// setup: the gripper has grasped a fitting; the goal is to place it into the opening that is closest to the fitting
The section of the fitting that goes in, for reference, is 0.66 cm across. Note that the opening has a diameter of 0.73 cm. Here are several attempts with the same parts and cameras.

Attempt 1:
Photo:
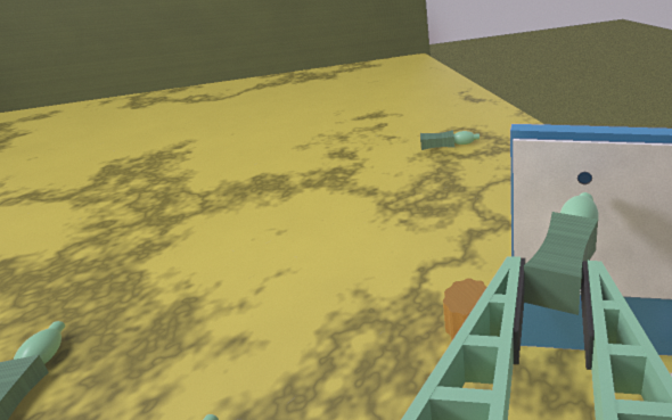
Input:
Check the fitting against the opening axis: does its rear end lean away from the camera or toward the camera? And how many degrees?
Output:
9 degrees toward
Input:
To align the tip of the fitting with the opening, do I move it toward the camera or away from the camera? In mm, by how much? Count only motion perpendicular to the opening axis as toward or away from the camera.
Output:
3 mm toward
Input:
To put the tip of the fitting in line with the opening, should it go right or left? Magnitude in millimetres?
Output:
1 mm right

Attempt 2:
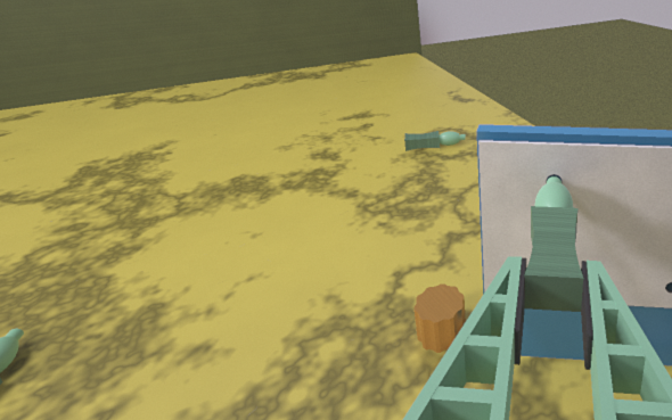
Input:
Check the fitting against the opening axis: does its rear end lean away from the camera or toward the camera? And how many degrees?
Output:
0 degrees
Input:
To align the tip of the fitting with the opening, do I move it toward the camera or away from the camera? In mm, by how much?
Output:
0 mm
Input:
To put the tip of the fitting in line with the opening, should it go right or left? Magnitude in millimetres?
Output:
0 mm

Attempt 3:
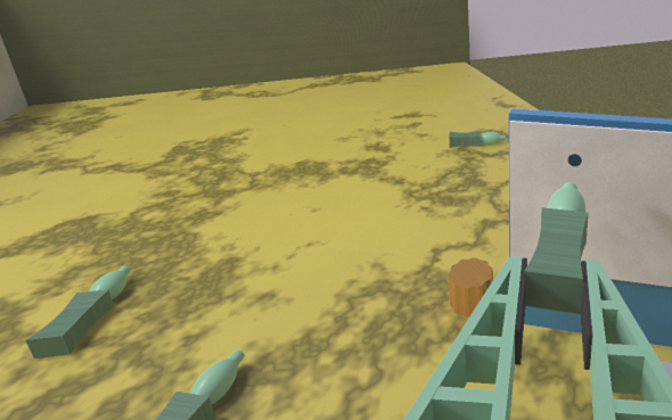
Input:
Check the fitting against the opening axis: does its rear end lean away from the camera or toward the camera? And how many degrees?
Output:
0 degrees
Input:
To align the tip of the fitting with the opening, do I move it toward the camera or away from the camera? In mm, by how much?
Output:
0 mm
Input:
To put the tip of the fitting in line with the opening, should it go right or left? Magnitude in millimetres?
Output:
0 mm

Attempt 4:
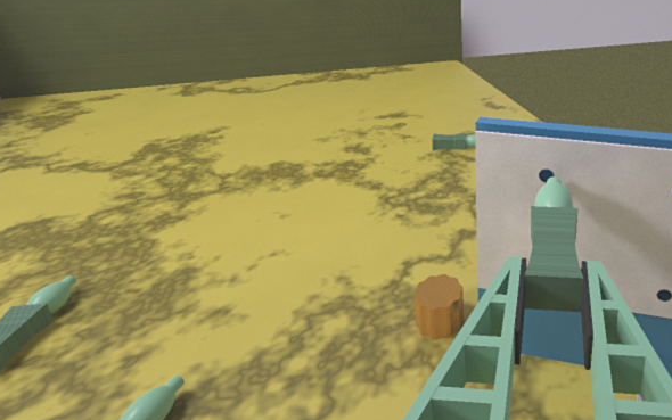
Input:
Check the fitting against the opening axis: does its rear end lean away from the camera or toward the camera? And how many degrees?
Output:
1 degree away
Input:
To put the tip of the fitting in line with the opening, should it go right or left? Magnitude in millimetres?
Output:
4 mm left

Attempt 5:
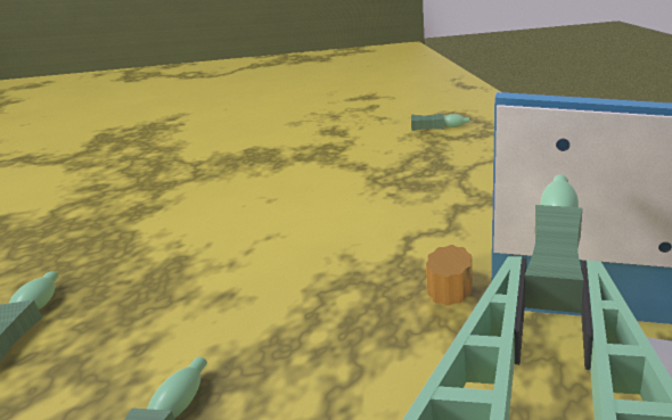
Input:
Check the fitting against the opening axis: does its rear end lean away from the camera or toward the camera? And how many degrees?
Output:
1 degree away
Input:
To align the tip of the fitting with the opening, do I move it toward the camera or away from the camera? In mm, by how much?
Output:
4 mm toward
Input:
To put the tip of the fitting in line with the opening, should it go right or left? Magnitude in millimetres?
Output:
1 mm right

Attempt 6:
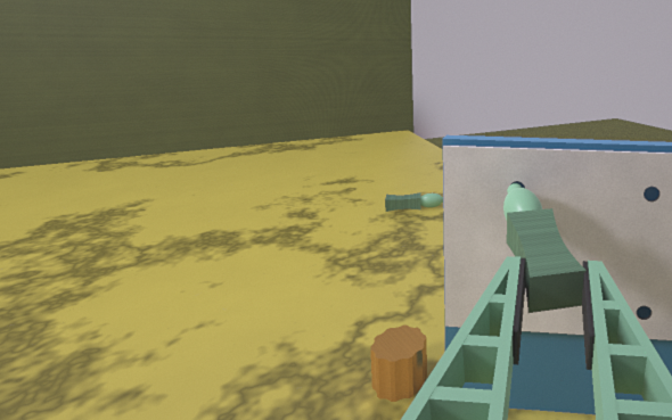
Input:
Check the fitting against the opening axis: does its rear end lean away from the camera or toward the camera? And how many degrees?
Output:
6 degrees away
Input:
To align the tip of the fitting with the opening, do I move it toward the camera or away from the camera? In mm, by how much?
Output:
0 mm
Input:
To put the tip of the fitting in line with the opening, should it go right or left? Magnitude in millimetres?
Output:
1 mm right

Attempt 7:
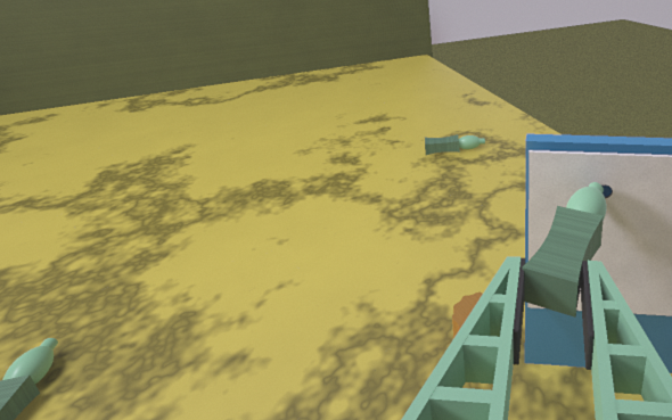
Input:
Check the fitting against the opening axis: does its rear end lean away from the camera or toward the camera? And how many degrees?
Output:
4 degrees toward
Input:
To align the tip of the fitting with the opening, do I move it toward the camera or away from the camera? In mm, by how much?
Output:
3 mm away
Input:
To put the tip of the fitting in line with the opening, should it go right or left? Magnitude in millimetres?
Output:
4 mm right

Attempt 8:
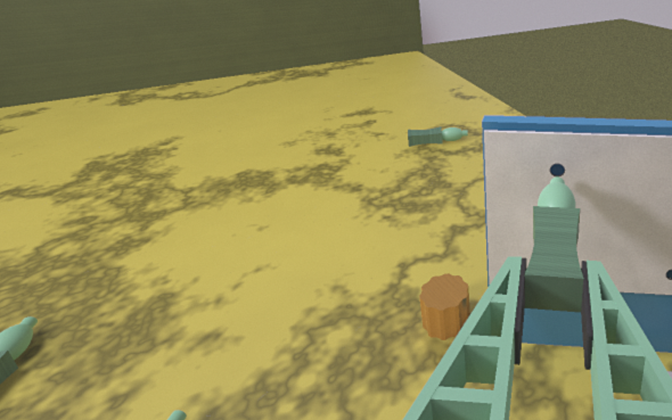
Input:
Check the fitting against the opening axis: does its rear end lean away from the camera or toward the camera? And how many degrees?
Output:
0 degrees
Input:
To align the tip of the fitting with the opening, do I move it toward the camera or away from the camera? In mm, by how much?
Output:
2 mm toward
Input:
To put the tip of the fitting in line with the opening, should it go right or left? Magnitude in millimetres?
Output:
0 mm
